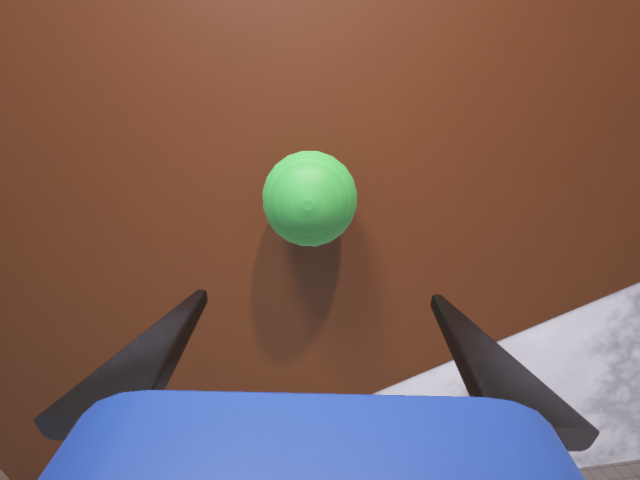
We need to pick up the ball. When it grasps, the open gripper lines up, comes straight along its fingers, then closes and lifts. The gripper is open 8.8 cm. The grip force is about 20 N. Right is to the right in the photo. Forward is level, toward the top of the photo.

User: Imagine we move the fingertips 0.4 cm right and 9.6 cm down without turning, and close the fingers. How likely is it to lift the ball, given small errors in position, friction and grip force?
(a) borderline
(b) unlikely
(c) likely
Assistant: b

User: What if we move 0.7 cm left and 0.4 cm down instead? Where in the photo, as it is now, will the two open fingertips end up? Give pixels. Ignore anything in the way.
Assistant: [194, 291] and [412, 296]

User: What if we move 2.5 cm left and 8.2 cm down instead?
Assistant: [210, 245] and [349, 247]
